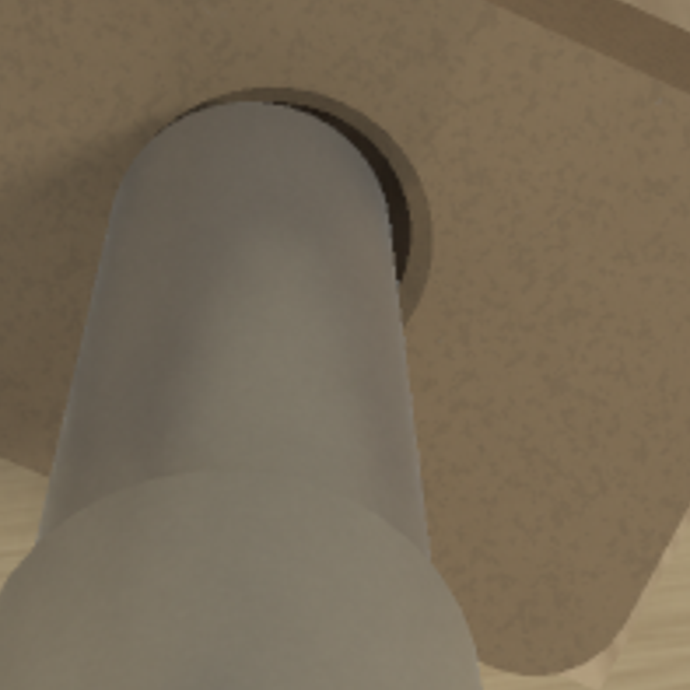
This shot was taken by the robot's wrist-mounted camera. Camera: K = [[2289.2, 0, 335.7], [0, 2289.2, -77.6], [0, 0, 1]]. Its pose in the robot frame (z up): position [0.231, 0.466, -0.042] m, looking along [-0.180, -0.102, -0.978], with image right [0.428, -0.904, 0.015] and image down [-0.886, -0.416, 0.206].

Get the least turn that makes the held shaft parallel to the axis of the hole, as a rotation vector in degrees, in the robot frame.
[0, 0, 0]

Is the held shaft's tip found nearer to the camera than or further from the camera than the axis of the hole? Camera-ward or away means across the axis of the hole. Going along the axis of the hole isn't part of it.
Nearer

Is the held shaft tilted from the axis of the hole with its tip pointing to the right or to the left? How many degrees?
Left, 0.3°

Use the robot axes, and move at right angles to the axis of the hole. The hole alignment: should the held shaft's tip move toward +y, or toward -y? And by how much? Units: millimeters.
-y, 2.6 mm

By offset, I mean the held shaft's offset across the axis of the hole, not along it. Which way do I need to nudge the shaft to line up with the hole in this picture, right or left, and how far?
Right, 2.2 mm

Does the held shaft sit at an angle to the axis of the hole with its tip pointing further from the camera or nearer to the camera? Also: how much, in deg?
Nearer, 0.3°

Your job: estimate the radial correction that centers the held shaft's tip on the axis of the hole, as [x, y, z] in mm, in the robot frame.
[-0.7, -2.6, 0.0]

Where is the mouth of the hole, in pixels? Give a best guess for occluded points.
(272, 242)

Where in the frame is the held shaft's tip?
(250, 229)

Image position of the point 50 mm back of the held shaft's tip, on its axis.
(238, 463)

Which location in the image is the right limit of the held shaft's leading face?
(367, 234)

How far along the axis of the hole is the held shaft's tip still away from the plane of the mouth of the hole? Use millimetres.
1.4 mm

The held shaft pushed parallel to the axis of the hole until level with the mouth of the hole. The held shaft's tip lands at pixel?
(250, 224)
